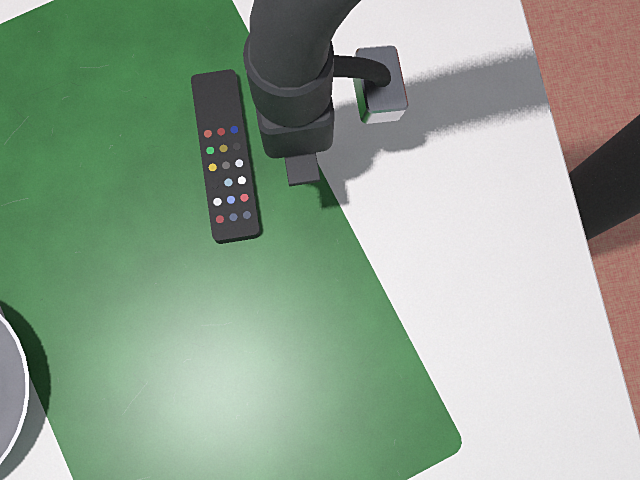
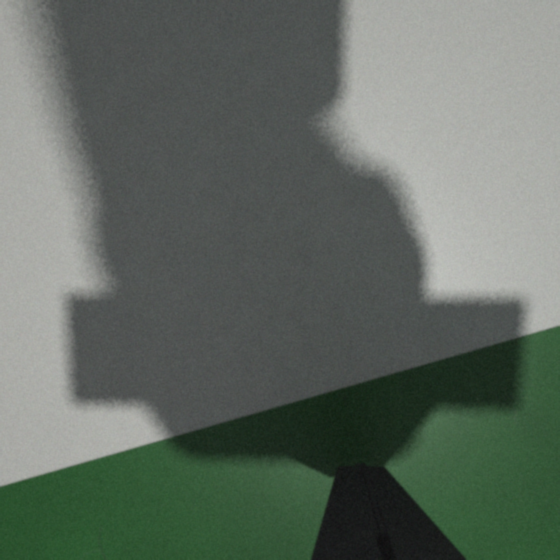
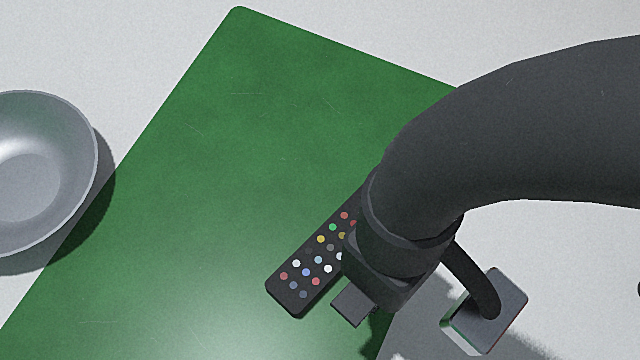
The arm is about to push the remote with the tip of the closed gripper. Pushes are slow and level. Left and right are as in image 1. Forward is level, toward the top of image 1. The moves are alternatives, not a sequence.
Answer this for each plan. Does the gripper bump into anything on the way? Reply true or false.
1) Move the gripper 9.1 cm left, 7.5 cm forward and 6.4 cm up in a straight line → false
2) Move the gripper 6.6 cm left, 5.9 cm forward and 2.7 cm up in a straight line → false
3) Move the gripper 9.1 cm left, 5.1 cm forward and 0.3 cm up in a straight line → true
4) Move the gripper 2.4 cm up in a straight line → false
